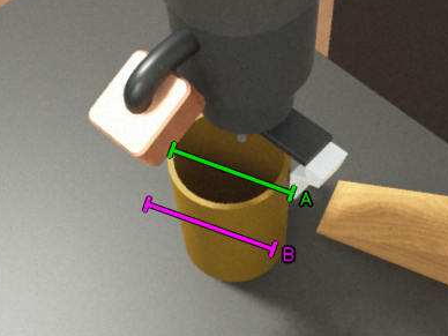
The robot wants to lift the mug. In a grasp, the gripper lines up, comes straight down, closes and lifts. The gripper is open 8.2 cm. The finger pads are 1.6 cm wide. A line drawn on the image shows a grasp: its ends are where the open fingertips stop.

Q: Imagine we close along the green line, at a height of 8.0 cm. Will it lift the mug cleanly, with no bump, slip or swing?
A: Yes
